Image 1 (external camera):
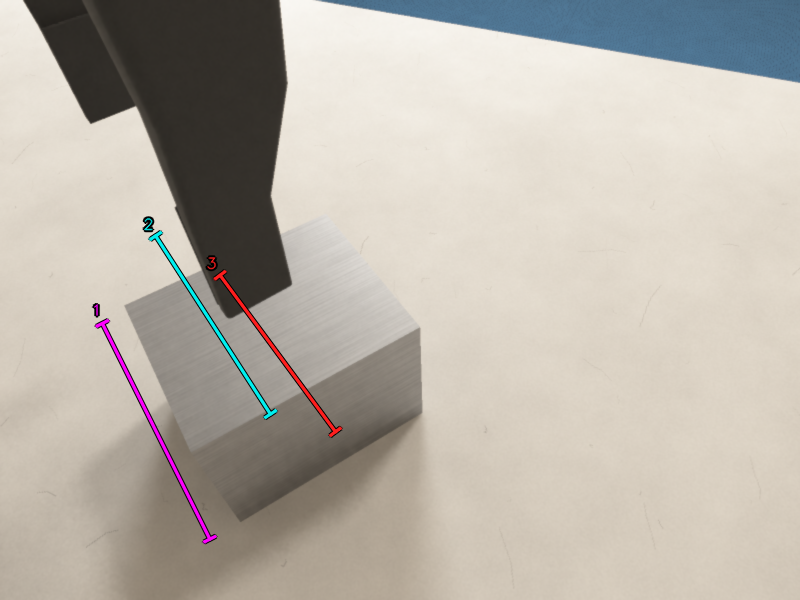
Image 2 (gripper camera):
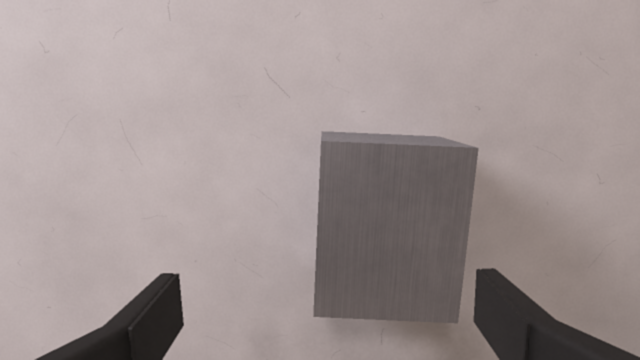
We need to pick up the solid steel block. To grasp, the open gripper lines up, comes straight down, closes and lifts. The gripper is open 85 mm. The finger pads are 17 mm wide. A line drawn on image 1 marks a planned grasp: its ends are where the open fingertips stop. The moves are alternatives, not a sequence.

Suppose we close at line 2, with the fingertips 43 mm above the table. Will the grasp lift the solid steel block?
No.

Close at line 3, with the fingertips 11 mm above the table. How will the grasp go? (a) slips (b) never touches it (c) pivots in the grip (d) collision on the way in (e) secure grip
d
